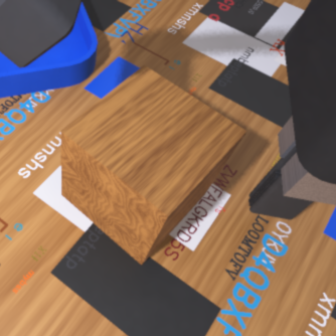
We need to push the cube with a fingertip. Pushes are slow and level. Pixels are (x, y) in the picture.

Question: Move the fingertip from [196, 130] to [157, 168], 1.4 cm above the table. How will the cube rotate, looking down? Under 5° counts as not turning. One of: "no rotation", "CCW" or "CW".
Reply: no rotation
